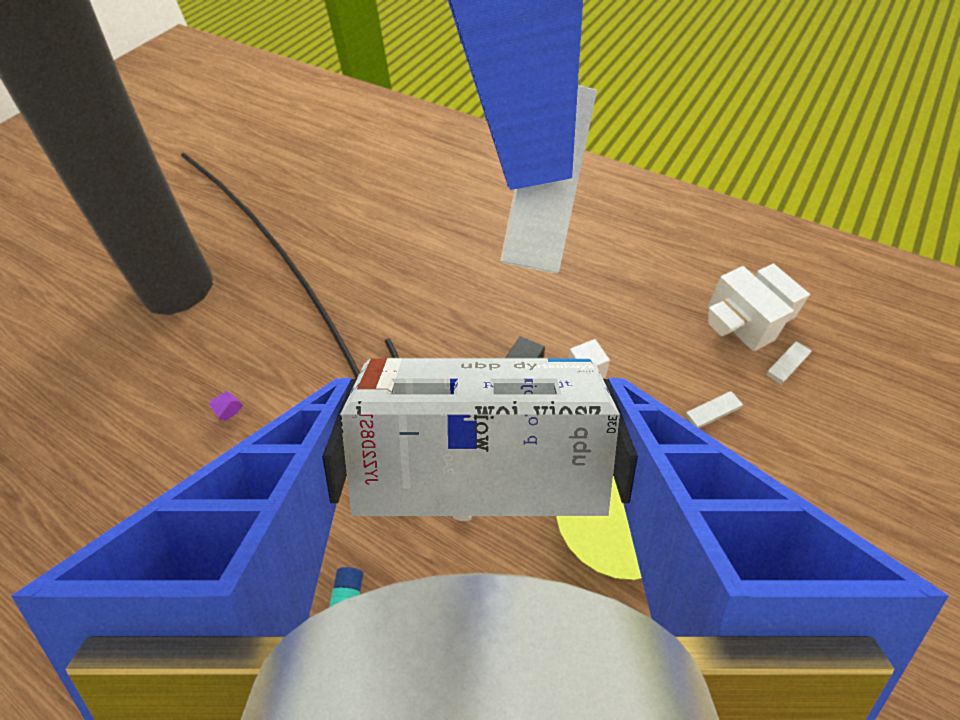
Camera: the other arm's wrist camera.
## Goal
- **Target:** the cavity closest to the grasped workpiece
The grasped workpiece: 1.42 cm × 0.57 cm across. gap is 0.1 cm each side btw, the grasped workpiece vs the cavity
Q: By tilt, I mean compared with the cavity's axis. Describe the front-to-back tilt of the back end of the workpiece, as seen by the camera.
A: Leaning away from the camera
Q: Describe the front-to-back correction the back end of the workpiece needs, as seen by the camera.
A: Leaning toward the camera
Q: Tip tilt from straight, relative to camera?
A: 16.3° toward the camera.
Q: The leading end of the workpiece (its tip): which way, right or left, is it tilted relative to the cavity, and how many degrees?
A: Left, 9.6°
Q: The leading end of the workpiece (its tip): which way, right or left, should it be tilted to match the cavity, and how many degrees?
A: Right, 9.6°
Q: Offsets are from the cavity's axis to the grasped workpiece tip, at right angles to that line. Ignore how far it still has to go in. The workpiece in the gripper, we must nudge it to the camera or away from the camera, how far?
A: To the camera, 7.4 mm.
